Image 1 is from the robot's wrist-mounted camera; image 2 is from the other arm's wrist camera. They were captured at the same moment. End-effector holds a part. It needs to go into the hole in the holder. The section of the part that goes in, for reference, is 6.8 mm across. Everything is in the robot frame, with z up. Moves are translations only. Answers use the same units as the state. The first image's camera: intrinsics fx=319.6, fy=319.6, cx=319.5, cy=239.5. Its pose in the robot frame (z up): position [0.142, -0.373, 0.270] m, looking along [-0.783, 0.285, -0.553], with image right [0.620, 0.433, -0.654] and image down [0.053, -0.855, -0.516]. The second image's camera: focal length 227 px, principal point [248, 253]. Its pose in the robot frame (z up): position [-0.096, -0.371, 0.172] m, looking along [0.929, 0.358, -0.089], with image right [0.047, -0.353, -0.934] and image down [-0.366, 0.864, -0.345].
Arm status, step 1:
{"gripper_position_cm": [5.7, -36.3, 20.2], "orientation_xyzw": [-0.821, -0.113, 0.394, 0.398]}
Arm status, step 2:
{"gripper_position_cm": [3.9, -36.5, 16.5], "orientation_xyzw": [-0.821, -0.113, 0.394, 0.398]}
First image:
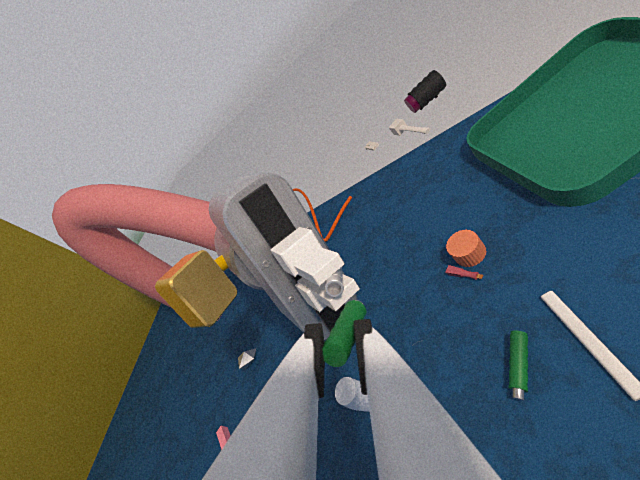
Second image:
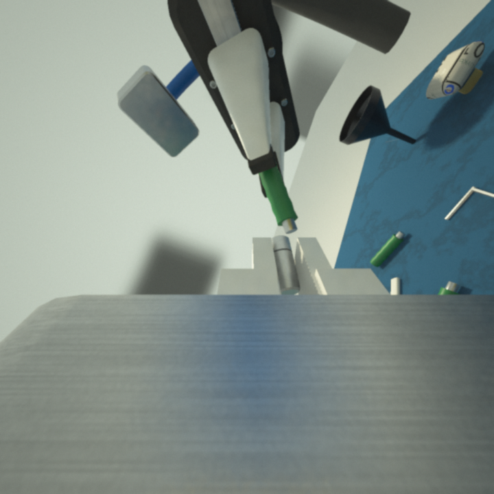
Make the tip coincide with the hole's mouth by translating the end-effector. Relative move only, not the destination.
[-1.4, 0.4, 0.7]
